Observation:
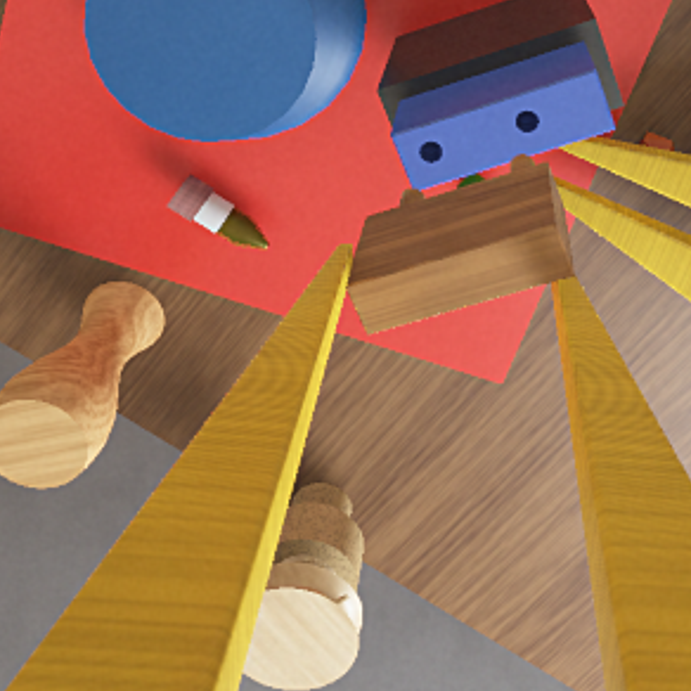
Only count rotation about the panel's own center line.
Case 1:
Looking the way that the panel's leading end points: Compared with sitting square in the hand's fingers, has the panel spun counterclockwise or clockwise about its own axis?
counterclockwise
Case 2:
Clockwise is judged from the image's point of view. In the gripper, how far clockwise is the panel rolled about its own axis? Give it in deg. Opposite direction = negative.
-23
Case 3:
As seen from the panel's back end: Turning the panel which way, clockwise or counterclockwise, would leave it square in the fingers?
clockwise
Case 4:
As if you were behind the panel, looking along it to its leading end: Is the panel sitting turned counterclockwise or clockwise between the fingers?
counterclockwise
